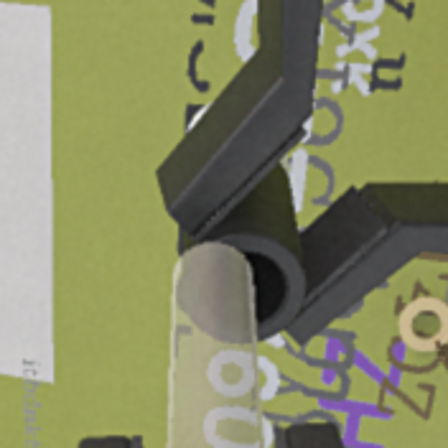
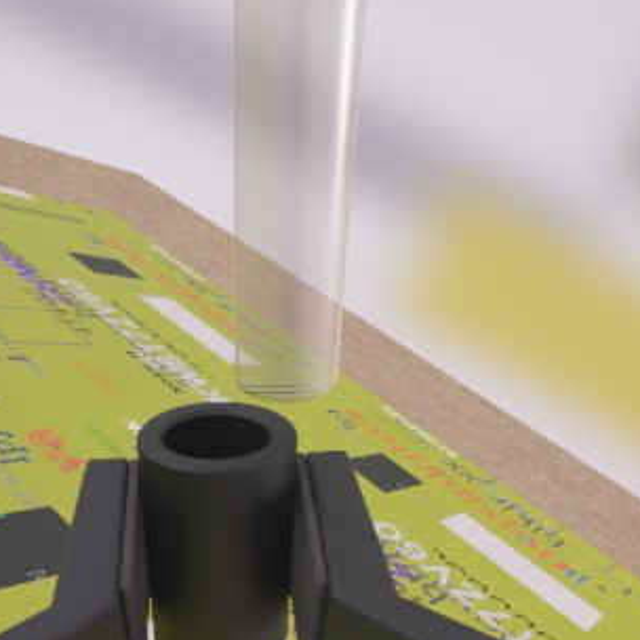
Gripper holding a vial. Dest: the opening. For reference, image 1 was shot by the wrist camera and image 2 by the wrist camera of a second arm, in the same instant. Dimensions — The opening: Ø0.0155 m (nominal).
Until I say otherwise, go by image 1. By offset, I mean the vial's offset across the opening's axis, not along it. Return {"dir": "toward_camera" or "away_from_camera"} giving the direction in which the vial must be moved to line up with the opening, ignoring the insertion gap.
{"dir": "away_from_camera"}

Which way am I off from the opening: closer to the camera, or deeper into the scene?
Closer to the camera.

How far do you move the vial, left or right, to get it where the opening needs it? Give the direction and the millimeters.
5.5 mm right

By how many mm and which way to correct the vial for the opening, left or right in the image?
5.5 mm right
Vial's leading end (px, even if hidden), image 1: (212, 276)
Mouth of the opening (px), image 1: (244, 292)
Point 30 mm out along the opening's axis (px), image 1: (250, 392)
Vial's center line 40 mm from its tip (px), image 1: (215, 423)
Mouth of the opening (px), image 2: (216, 432)
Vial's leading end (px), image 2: (285, 384)
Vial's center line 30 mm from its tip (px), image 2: (295, 128)
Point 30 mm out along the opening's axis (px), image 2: (212, 198)
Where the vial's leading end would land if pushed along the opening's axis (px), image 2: (283, 431)
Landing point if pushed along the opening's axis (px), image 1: (211, 256)
